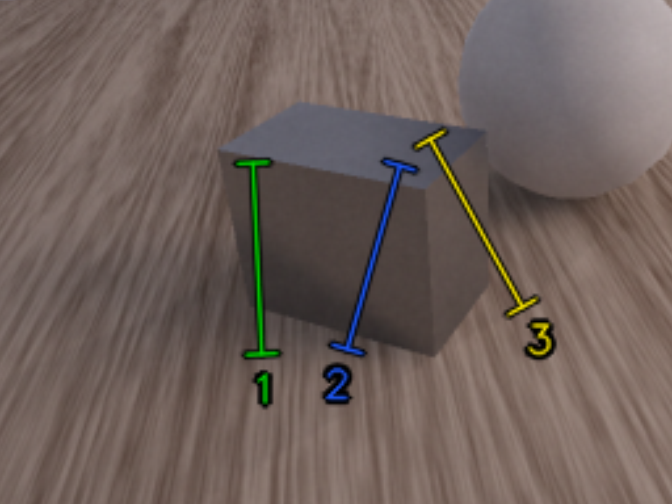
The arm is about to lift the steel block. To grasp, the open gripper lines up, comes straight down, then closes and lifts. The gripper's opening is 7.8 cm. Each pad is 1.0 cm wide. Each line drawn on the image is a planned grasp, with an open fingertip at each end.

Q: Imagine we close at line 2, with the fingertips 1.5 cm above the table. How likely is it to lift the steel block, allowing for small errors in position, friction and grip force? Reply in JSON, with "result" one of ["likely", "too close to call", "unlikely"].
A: {"result": "likely"}
